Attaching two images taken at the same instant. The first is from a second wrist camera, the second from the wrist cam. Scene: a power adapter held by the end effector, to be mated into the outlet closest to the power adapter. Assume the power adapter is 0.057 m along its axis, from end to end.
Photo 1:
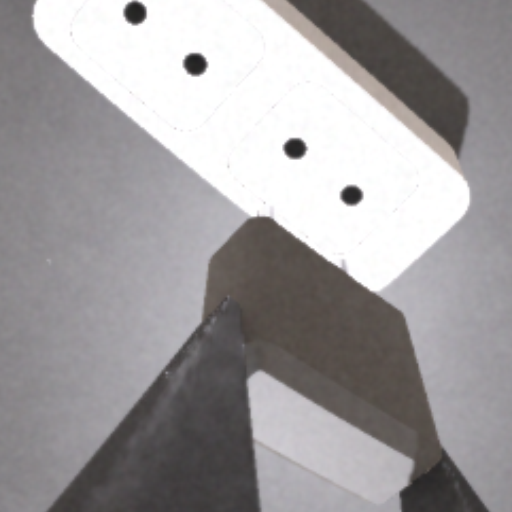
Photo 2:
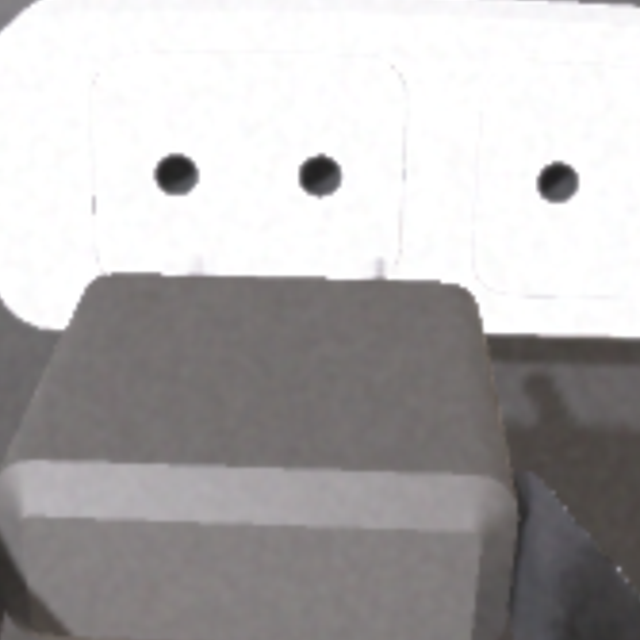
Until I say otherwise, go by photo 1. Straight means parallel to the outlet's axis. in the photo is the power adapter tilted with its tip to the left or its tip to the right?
left
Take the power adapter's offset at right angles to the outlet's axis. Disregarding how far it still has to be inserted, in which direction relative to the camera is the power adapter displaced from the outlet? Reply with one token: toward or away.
toward
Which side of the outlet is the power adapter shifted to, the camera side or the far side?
The camera side, 3 mm.
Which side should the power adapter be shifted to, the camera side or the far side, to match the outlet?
The far side, 3 mm.
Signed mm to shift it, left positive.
-4 mm
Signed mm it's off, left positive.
4 mm
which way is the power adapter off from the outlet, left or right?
left
